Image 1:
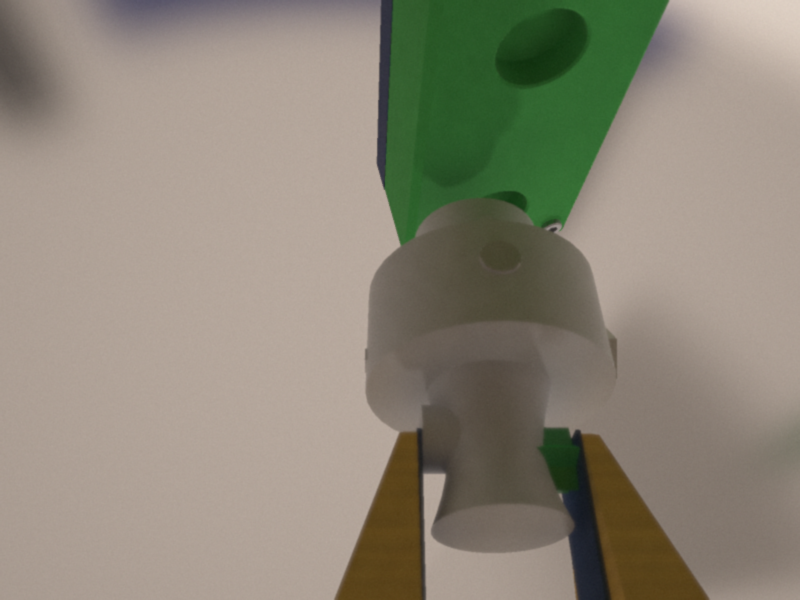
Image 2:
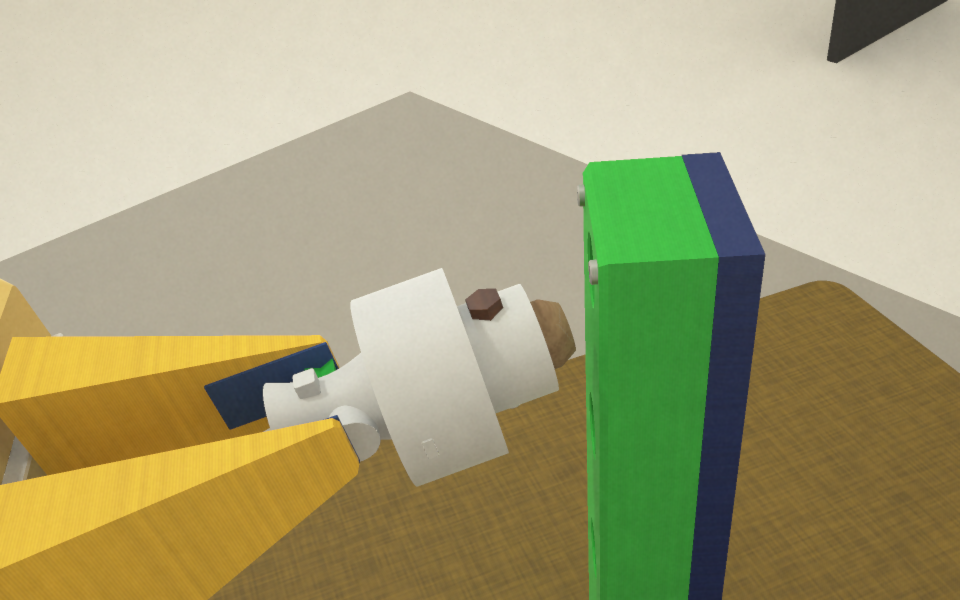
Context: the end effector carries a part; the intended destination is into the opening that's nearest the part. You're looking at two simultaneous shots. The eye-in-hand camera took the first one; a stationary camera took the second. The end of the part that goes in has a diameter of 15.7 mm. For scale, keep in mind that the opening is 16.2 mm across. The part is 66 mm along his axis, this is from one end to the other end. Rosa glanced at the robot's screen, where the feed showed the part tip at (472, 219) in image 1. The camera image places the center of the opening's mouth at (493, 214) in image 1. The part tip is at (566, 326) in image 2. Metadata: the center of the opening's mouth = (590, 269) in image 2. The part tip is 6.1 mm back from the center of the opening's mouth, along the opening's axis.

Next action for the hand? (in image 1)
Swing the part's rear end 10° to the right and 14° away from the viewer, pivoting on its tip. Move the part 4.7 mm to the right and 11.3 mm away from the viewer. Then push it straight in.
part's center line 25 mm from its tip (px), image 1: (481, 314)
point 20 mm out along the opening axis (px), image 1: (521, 288)
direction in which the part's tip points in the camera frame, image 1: [0.00, -0.78, 0.62]
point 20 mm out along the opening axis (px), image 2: (500, 275)
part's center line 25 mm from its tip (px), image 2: (459, 365)
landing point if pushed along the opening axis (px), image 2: (594, 325)
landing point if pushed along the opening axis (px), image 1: (464, 196)
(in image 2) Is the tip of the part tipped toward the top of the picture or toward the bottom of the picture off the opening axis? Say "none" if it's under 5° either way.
up
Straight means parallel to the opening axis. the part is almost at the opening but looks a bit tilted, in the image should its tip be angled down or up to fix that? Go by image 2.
its tip should be angled down.
